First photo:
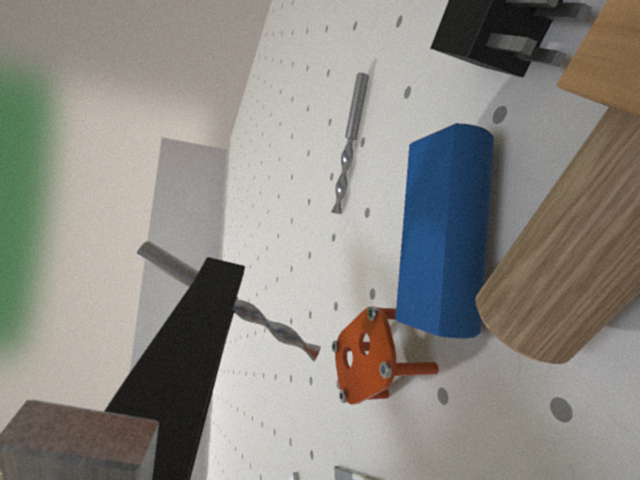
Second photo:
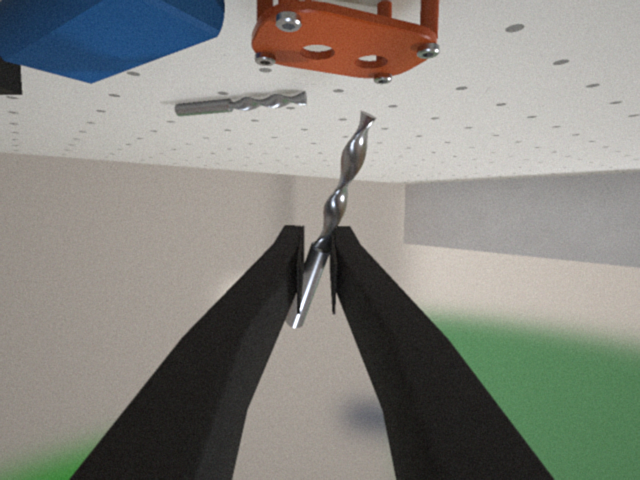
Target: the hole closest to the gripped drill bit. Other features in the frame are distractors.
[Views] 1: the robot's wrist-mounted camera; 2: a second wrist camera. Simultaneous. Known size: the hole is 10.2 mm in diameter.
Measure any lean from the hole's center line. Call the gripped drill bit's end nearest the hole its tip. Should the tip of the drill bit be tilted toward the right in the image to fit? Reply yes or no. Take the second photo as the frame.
no
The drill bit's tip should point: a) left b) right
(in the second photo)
a
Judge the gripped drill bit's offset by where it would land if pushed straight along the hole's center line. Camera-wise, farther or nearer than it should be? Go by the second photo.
Farther
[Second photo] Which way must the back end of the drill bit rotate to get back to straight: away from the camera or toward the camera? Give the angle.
Toward the camera, 23°
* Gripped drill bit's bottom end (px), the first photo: (317, 354)
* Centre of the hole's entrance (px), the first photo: (347, 357)
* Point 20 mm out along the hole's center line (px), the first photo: (308, 357)
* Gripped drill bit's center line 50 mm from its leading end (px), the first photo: (225, 298)
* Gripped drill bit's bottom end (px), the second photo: (368, 114)
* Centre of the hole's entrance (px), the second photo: (371, 62)
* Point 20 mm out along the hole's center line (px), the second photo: (369, 128)
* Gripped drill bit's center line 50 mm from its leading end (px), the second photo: (322, 244)
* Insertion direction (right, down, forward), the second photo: [0.01, -1.00, -0.09]
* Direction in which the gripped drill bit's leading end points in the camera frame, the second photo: [0.29, -0.83, -0.48]
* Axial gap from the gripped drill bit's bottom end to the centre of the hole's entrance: 15.2 mm
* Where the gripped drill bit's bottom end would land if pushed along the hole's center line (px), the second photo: (369, 64)
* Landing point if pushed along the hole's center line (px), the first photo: (346, 353)
